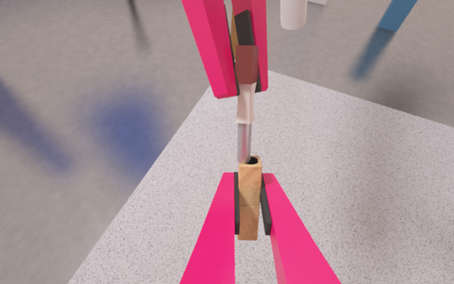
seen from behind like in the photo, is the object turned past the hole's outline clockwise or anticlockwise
clockwise

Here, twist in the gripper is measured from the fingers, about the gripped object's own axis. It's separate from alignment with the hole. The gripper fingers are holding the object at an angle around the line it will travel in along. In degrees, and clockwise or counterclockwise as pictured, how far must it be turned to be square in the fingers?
25 degrees, clockwise

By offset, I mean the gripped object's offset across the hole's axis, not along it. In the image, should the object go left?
No
